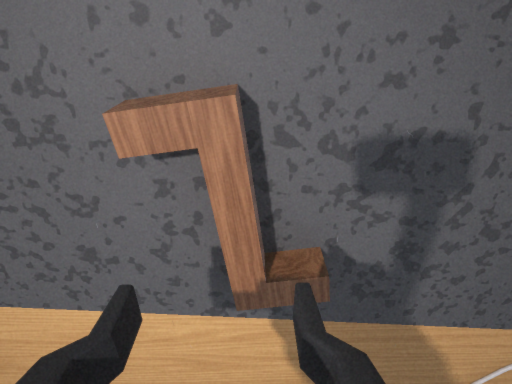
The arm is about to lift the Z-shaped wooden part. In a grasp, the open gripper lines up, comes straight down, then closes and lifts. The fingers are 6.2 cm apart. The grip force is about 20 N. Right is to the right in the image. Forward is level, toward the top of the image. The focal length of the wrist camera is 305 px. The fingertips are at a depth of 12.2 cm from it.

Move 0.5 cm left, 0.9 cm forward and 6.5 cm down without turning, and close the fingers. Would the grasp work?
Yes
